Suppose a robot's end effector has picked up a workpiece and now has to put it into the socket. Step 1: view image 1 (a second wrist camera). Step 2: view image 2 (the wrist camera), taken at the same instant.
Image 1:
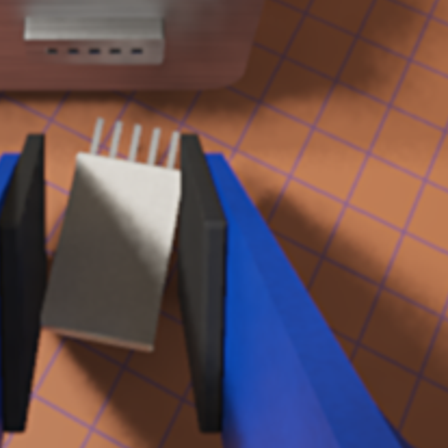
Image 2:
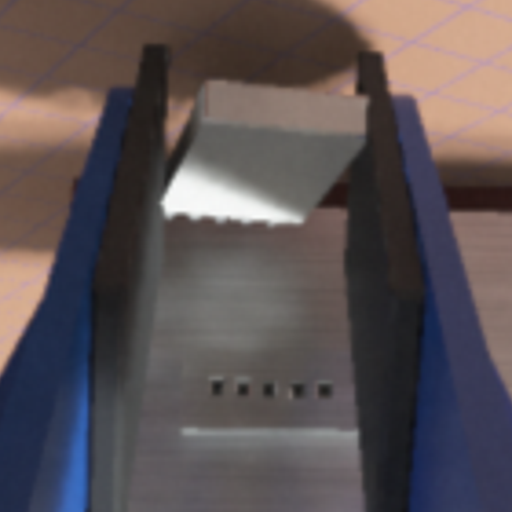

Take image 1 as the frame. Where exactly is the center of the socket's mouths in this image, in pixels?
[94, 51]
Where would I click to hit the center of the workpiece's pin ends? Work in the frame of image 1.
[138, 126]
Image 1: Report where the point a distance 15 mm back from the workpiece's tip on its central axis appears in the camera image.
[116, 234]
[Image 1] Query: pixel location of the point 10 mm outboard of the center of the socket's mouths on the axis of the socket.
[94, 127]
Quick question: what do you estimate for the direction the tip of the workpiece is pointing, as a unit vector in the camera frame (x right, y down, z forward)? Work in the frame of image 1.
[0.19, -0.88, 0.43]
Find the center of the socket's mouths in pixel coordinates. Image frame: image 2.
[270, 388]
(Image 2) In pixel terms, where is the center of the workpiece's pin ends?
[219, 217]
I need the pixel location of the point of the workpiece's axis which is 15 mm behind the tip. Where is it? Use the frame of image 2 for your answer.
[252, 163]
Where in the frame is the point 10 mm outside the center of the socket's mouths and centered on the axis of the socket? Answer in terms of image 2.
[274, 364]
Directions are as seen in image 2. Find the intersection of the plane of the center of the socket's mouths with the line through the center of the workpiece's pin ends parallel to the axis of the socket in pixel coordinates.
[219, 229]
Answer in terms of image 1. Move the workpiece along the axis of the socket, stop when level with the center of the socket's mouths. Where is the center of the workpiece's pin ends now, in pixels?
[137, 98]
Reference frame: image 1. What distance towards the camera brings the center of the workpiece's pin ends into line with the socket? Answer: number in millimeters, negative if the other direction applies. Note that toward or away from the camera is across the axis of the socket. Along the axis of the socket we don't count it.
13.9
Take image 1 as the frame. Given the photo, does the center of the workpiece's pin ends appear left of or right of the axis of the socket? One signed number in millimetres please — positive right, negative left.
5.5
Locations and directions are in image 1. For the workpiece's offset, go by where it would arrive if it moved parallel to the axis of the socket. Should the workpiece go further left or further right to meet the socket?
left
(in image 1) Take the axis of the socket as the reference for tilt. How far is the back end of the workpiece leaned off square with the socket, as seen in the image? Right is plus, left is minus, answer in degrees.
-11.1°
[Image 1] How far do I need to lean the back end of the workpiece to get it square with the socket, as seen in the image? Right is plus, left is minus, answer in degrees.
11.1°
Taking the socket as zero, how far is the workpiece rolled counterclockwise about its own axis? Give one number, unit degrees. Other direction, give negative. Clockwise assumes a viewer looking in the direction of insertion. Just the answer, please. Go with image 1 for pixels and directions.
0.0
